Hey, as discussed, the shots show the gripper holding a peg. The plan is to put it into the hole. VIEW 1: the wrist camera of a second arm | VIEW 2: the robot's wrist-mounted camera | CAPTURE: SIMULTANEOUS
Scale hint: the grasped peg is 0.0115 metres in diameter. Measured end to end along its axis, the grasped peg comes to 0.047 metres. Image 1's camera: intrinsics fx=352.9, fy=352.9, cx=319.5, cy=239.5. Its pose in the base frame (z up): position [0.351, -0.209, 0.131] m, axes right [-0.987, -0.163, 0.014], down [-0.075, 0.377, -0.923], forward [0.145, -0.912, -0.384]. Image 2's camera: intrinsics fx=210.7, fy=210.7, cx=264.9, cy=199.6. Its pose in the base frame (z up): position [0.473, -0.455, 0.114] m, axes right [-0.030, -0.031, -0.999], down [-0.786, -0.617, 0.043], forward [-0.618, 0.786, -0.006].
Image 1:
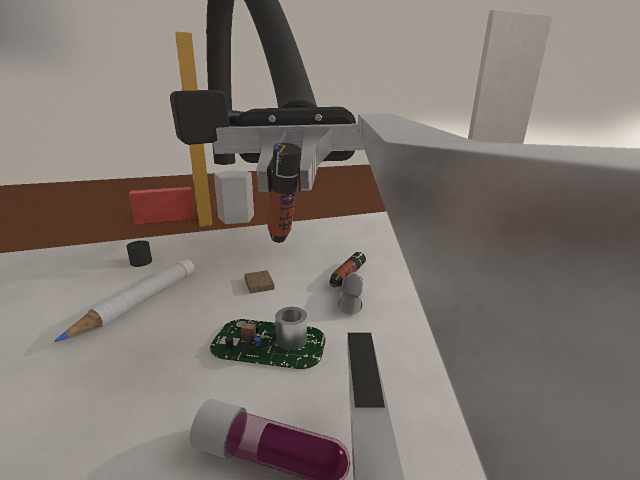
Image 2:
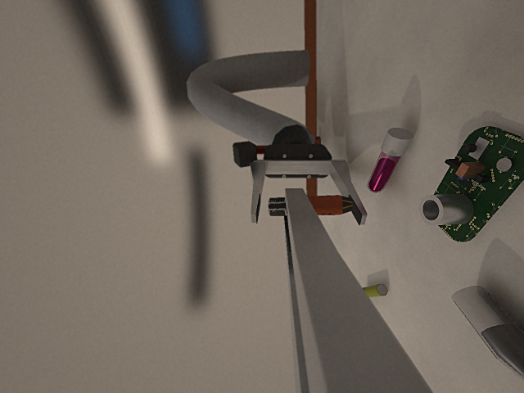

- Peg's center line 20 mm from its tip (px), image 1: [281, 204]
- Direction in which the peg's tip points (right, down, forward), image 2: [0.96, -0.04, -0.29]
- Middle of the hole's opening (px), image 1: [291, 315]
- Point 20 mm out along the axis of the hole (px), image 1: [290, 283]
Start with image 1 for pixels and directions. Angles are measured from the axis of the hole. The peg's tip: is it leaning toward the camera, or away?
away
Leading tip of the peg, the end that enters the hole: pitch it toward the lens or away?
Toward the lens
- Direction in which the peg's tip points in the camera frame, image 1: [-0.15, 0.78, 0.61]
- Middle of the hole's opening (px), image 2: [430, 210]
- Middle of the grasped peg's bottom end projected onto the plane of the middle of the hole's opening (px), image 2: [432, 201]
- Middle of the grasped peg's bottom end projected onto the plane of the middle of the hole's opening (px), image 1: [280, 316]
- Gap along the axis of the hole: 45.7 mm
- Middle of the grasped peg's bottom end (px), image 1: [278, 238]
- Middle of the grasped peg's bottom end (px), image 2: [351, 204]
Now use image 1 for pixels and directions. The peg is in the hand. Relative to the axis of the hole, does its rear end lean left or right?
Right
